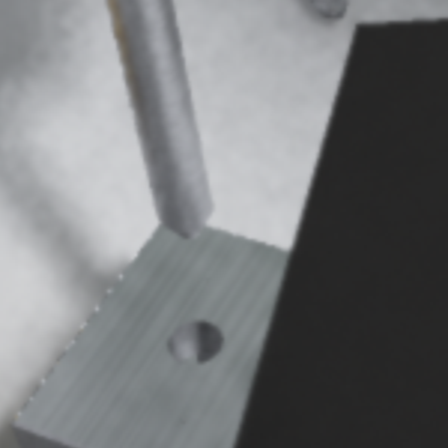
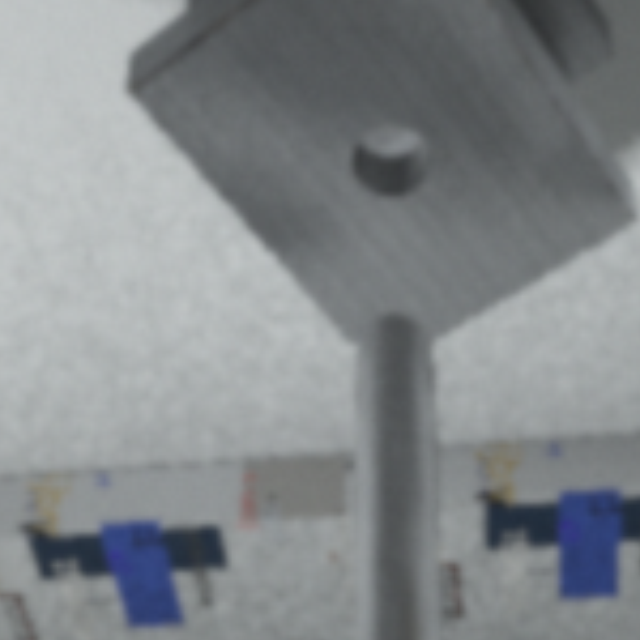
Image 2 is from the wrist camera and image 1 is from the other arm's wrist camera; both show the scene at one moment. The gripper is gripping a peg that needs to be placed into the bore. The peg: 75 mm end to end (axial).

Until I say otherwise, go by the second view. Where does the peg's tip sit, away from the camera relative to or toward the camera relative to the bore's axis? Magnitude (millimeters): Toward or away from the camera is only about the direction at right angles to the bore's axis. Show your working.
The second view: tip at (393, 320), bore at (391, 162)
The first view: tip at (190, 233), bore at (195, 342)
Let g be the gap along the axis, d the offset away from the second view's camera, and s the offset to the right in the second view
s ≈ -0.1 mm
In the second view it looks 10.7 mm out along the axis: 0.54 g + 0.84 d = 10.7
In the first view it looks 2.0 mm across the axis (right is positive): 0.96 d - 0.27 s = 2.0
Solving: g = 16.6 mm, d = 2.1 mm
Final answer: Away, 2.1 mm
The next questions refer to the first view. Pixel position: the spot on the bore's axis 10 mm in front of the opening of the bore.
(182, 283)
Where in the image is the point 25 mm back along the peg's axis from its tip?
(149, 46)
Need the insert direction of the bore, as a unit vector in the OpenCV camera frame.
[0.03, 0.71, 0.70]
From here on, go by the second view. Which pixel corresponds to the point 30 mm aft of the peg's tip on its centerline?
(399, 616)
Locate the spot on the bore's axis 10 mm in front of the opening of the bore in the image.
(393, 240)
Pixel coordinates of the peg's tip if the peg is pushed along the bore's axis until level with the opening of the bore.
(391, 185)
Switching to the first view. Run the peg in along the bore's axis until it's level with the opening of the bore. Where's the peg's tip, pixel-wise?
(212, 335)
